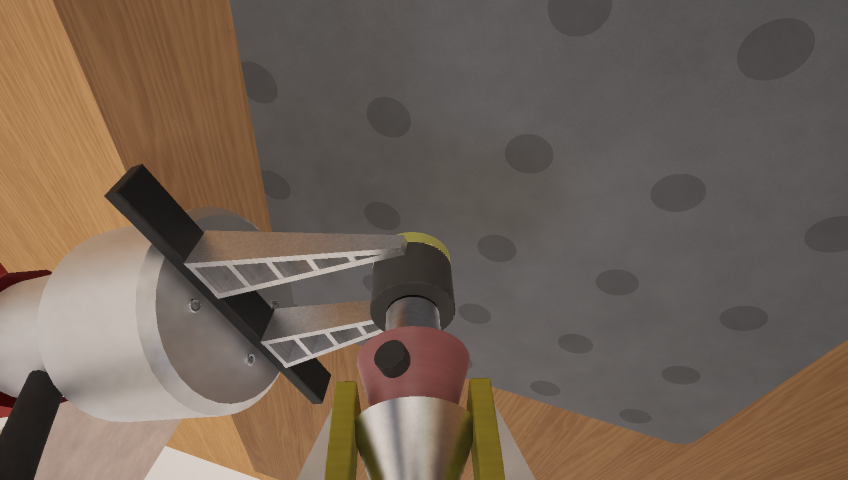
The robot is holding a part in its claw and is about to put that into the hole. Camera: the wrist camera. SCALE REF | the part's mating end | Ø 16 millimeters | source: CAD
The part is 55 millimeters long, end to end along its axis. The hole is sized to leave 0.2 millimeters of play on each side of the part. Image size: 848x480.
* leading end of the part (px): (412, 314)
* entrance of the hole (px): (412, 312)
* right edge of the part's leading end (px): (437, 313)
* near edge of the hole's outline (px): (412, 294)
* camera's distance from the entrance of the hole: 15.8 cm
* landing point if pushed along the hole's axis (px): (412, 301)
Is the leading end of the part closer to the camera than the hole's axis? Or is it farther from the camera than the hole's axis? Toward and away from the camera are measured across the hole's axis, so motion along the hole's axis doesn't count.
closer
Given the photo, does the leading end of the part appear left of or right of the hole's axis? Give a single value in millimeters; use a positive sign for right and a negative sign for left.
0
